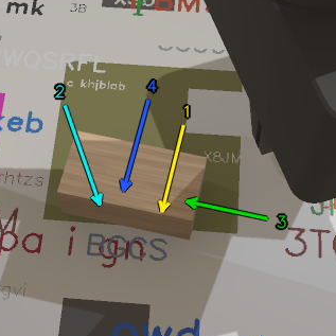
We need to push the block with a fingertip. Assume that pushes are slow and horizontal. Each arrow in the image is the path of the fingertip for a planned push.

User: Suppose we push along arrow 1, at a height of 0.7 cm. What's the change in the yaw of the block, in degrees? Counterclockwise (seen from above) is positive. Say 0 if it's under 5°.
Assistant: -47
